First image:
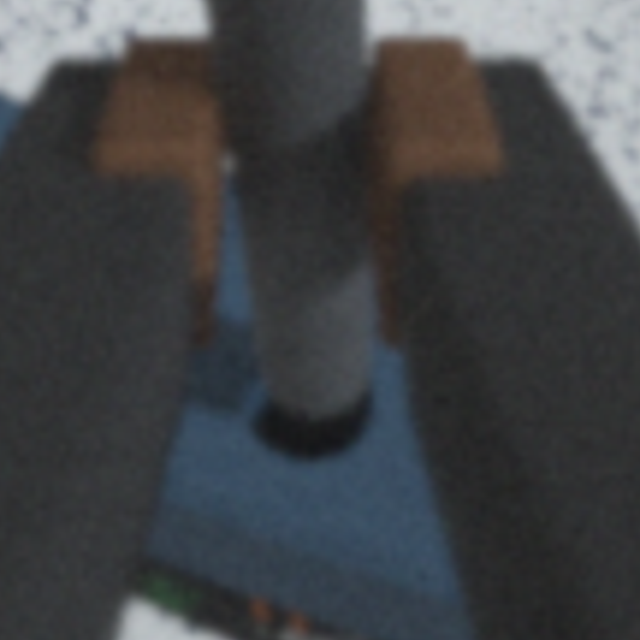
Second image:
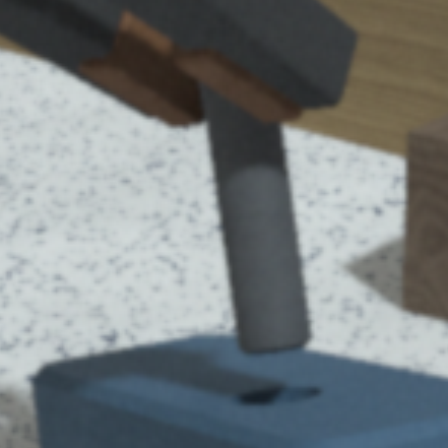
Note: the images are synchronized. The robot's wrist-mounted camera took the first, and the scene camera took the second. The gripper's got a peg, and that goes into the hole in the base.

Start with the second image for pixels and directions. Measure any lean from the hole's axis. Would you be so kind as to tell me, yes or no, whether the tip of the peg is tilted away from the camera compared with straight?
No
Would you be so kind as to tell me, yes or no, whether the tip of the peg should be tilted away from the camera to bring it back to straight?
Yes
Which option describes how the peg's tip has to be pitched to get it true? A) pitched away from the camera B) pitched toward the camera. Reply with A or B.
A
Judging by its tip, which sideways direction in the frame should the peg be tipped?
Left
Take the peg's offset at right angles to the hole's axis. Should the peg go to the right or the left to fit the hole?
It should go to the left.
